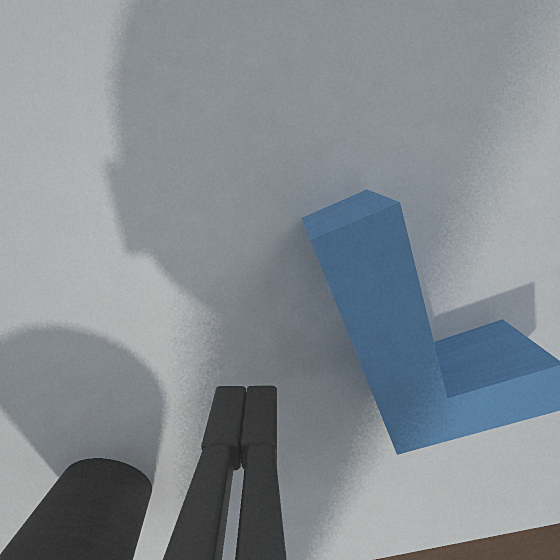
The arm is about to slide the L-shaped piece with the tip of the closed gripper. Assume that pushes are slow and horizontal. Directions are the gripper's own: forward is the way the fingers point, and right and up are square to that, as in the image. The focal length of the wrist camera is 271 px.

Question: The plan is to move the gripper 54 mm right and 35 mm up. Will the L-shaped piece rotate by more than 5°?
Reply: Yes.

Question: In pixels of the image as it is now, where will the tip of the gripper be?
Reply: [424, 310]

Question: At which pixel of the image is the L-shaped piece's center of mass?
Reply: [412, 346]

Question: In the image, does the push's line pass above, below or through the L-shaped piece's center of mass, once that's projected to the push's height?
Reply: Above it

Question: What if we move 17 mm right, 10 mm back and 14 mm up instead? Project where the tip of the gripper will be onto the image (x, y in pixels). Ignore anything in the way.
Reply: [298, 389]

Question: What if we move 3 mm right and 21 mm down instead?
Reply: [256, 436]
